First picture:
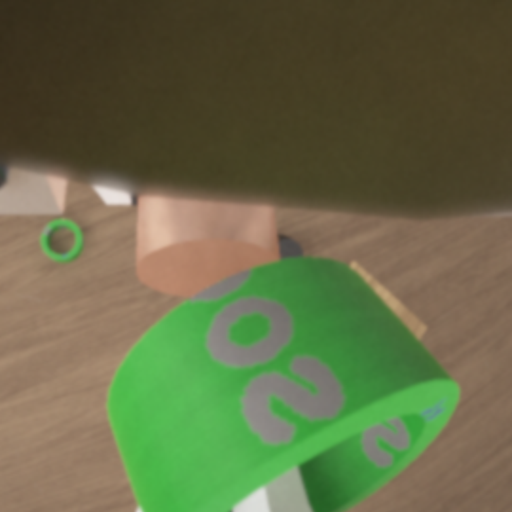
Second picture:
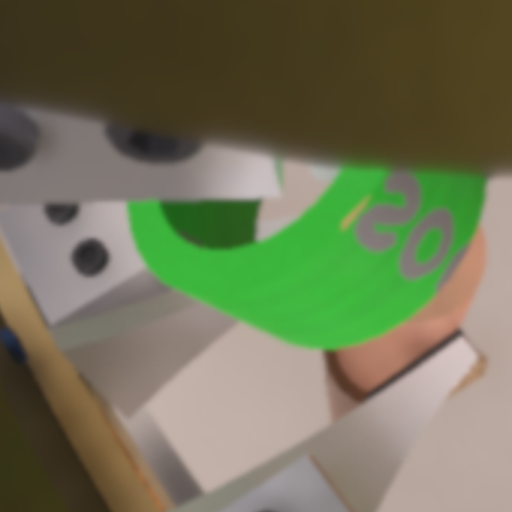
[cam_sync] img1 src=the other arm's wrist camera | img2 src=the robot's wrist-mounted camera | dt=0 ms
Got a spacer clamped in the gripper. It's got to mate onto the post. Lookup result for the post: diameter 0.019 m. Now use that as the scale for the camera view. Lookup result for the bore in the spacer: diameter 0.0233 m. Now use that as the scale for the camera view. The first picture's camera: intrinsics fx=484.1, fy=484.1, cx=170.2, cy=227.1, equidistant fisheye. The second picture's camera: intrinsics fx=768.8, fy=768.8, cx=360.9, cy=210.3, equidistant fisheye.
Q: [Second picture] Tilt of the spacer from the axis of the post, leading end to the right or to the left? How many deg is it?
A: Right, 31 deg
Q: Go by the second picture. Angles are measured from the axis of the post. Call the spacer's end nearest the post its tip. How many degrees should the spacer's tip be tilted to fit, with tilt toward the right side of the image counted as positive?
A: -31°
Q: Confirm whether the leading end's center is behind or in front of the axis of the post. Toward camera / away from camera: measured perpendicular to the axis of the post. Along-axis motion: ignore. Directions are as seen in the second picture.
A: In front
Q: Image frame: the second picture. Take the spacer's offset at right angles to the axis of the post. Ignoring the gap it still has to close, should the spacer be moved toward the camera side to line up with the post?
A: No
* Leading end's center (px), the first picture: (248, 370)
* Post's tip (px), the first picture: (208, 272)
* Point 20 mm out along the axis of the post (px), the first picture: (212, 426)
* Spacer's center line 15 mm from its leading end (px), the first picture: (316, 486)
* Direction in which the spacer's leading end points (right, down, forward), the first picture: [-0.33, -0.56, 0.76]
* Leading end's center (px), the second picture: (347, 202)
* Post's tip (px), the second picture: (409, 248)
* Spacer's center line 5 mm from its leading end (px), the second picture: (320, 181)
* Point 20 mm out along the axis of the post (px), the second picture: (424, 166)
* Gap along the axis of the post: 14.7 mm
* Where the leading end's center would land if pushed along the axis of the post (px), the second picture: (346, 258)
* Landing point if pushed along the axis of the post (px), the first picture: (240, 248)
